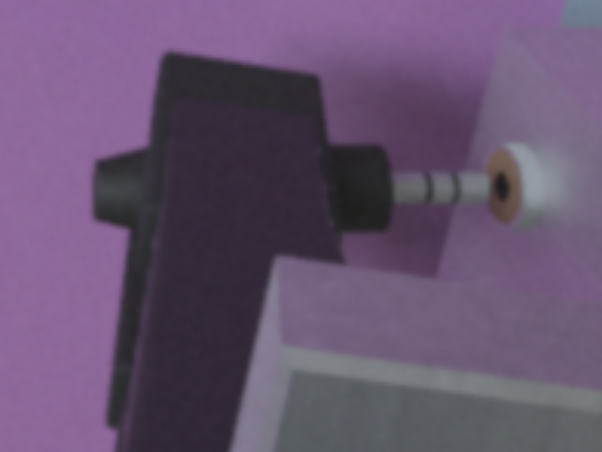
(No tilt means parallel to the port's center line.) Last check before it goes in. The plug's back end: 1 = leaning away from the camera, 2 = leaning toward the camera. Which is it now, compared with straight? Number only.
1
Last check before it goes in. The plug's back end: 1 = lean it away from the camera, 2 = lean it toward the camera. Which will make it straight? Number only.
2
